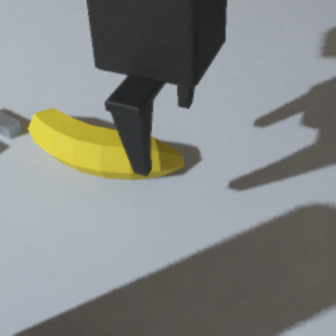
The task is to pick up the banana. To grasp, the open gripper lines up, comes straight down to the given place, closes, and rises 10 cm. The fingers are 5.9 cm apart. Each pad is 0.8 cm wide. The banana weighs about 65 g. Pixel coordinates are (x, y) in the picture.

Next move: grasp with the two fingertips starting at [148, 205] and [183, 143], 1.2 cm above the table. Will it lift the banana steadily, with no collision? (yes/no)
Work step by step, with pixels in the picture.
Way in: clear.
The fingers overlap it by 0.6 cm from their tips.
They meet a corner or a slope.
That's too steep for friction to hold.
Answer: no
